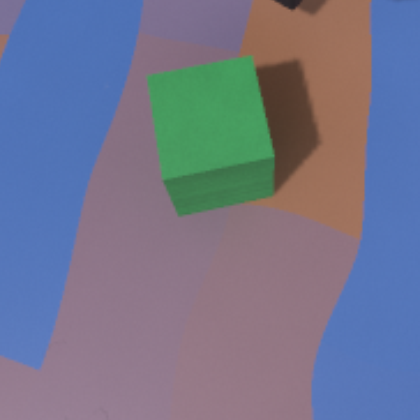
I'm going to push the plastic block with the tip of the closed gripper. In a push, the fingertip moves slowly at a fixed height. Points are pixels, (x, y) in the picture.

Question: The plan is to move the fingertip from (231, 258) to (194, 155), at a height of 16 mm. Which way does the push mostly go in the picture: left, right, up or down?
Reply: up

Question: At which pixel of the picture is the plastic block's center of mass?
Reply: (213, 139)

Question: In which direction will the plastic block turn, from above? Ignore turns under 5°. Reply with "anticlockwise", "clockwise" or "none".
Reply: clockwise
